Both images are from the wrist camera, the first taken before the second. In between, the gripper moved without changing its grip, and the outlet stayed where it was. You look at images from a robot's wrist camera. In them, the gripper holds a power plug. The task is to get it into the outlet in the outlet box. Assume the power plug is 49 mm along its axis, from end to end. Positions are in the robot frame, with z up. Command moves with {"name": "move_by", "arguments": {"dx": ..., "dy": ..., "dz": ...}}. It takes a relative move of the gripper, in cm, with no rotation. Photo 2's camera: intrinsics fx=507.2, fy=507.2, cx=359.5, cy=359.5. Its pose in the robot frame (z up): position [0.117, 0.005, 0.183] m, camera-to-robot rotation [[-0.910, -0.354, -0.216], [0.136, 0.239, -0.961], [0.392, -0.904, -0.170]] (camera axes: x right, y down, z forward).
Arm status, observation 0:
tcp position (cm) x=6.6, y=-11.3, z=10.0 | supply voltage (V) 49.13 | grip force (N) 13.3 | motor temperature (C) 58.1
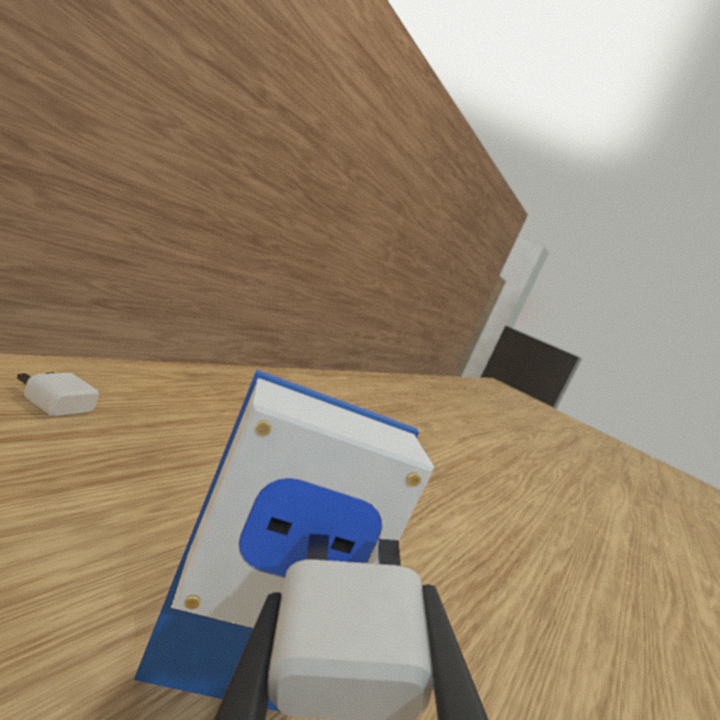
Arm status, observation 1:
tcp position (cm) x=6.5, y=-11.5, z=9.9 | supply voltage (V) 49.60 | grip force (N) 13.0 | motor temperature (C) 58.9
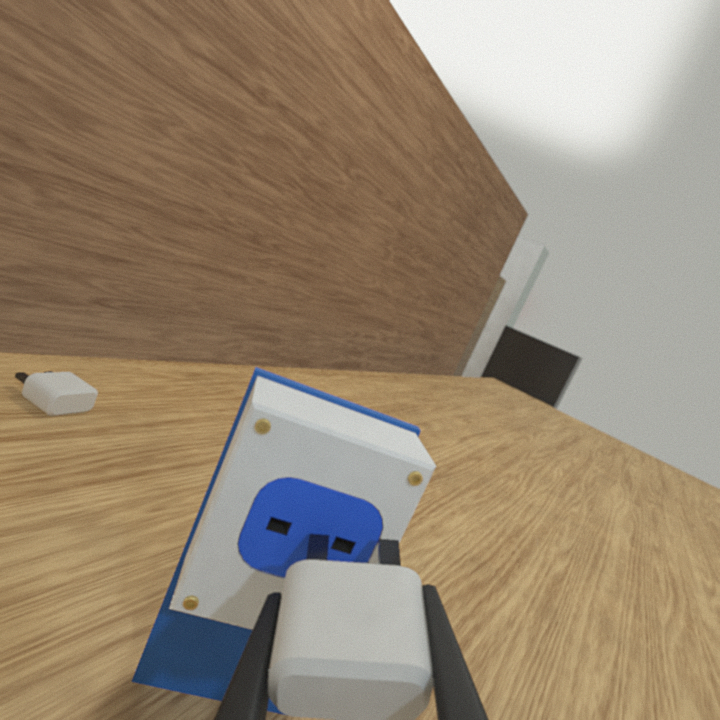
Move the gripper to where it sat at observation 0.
{"name": "move_by", "arguments": {"dx": 0.1, "dy": 0.2, "dz": 0.1}}
